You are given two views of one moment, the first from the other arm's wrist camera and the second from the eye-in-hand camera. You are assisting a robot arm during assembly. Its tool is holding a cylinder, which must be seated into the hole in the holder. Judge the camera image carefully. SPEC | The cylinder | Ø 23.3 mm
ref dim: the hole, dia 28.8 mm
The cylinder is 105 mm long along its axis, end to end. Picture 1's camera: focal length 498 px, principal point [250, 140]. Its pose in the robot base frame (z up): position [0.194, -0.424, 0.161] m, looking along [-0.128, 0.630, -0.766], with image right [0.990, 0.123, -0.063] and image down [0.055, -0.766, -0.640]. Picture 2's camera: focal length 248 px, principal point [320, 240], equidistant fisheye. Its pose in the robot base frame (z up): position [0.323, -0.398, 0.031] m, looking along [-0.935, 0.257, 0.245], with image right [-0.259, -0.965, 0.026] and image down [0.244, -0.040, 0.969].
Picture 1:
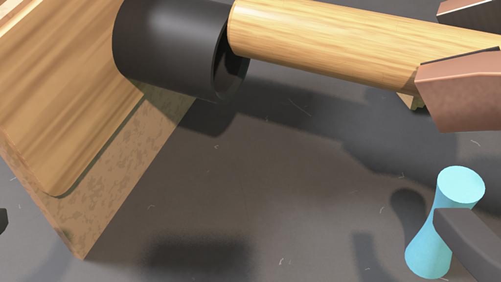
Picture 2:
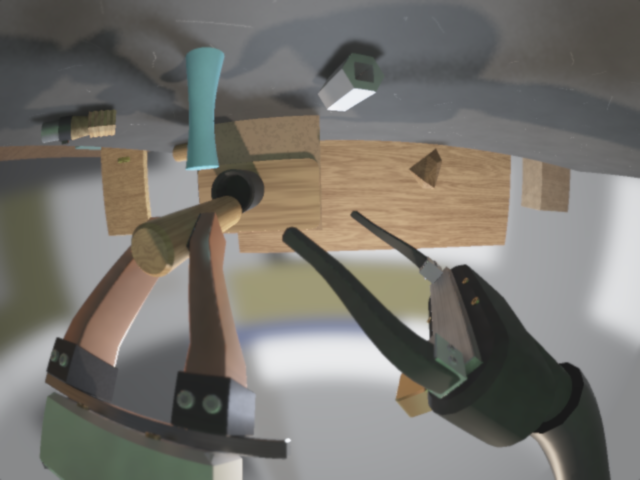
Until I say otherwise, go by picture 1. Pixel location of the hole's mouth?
[233, 57]
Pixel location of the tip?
[239, 21]
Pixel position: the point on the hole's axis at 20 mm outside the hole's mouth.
[283, 69]
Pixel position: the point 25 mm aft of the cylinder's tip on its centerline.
[305, 35]
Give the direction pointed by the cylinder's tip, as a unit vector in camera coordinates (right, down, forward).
[-0.91, -0.26, 0.32]
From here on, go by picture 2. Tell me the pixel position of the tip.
[228, 210]
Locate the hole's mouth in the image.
[232, 192]
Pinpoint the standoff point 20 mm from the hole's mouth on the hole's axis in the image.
[223, 194]
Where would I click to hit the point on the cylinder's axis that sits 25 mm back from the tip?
[216, 216]
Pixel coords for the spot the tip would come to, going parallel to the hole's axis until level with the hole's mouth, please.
[228, 210]
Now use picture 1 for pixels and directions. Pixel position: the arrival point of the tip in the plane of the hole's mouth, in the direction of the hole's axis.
[234, 20]
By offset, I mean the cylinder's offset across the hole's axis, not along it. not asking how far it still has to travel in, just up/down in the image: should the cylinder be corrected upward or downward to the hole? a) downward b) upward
a
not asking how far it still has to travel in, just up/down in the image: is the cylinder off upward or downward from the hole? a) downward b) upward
b
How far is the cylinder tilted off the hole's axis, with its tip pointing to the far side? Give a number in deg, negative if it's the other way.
0.8
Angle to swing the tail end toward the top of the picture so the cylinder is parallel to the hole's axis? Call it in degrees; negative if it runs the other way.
-0.8
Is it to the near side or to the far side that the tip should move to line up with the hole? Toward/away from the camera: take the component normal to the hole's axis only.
far side
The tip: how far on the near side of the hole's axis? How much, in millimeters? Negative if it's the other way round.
6
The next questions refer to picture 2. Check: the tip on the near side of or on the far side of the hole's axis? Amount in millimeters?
7 mm to the far side
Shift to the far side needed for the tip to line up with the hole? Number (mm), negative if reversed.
-7
